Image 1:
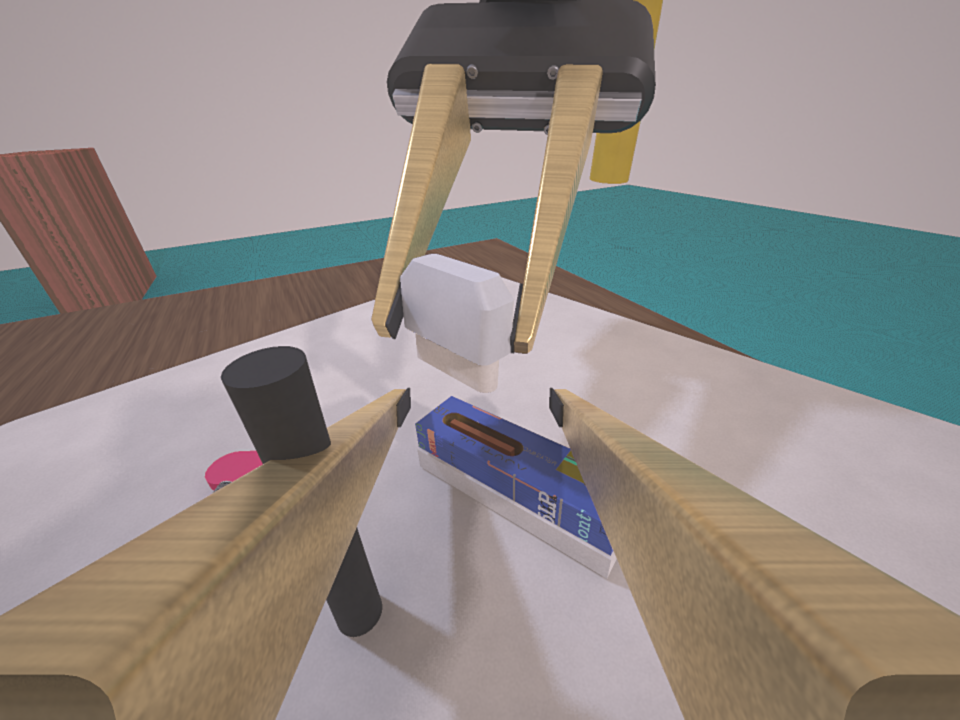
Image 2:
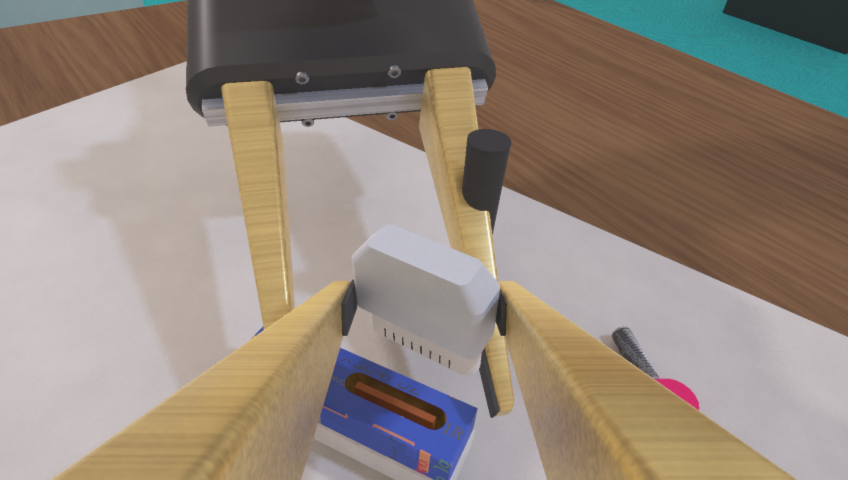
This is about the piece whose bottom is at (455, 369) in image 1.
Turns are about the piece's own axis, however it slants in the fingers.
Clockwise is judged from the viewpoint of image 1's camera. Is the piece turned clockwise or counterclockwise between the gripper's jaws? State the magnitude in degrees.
Clockwise, 31°
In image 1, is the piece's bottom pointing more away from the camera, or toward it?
Away
